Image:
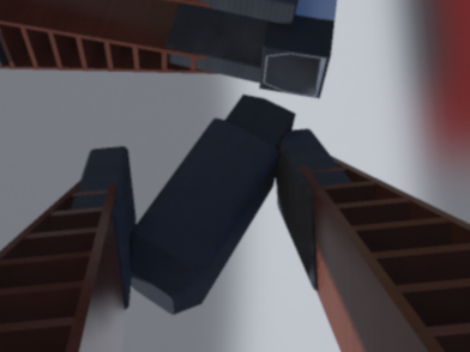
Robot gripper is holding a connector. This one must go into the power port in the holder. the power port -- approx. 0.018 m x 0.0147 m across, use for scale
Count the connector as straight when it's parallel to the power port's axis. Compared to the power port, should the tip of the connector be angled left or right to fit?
Left.
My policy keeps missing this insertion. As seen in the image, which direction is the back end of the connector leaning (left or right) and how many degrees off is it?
Left, 20 degrees
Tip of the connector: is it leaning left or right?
Right.
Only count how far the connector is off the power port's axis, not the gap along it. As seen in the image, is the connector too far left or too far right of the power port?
Too far left
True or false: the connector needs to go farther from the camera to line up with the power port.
True
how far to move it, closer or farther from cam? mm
farther, 5.2 mm
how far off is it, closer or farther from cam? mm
closer, 5.2 mm
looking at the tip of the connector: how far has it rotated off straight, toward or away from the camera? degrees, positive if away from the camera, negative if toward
+3°
